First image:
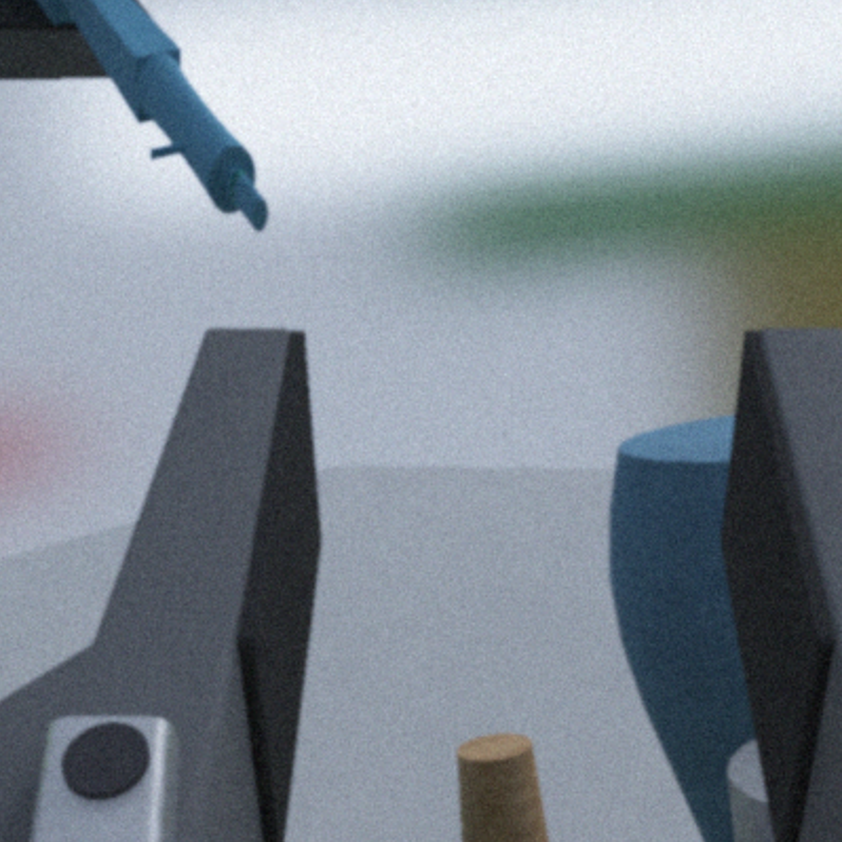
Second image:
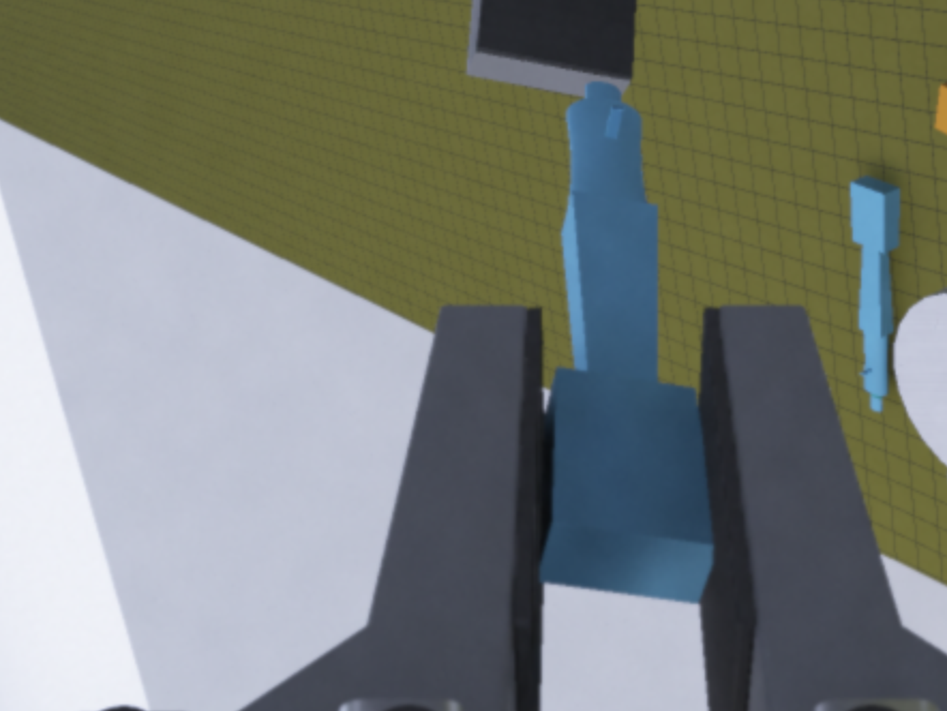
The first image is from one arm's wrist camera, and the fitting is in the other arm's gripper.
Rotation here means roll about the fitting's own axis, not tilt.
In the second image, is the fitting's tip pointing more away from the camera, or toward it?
away
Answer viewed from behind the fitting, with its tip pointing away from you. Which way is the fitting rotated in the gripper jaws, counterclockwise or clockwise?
clockwise
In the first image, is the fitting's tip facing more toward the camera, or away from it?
toward
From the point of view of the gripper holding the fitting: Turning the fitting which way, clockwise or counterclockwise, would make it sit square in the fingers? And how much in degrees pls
counterclockwise, 11.9 degrees
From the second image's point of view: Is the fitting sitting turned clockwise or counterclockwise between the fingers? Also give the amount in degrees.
clockwise, 11.9 degrees
